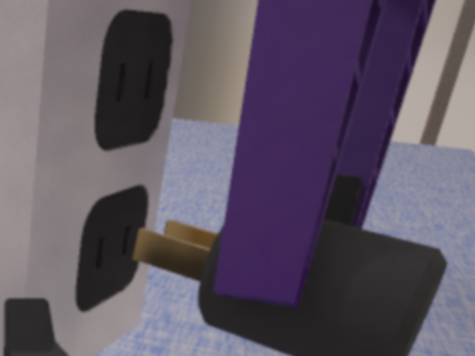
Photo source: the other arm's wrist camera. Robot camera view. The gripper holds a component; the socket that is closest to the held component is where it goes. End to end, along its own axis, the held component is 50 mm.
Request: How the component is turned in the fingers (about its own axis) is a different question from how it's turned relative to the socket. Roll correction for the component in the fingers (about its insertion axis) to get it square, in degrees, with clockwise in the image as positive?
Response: 26°

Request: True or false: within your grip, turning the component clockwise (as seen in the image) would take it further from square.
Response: False

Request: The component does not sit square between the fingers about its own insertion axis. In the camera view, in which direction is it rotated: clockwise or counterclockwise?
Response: Counterclockwise

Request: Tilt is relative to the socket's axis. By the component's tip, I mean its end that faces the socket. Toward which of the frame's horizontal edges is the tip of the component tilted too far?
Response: Toward the top edge

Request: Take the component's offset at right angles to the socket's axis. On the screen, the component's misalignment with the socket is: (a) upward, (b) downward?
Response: (a) upward

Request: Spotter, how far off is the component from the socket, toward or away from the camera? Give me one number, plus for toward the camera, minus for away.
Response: +7 mm

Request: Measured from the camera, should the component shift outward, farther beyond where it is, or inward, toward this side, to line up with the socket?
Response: Outward

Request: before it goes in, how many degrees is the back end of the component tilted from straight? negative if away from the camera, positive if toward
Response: +2°
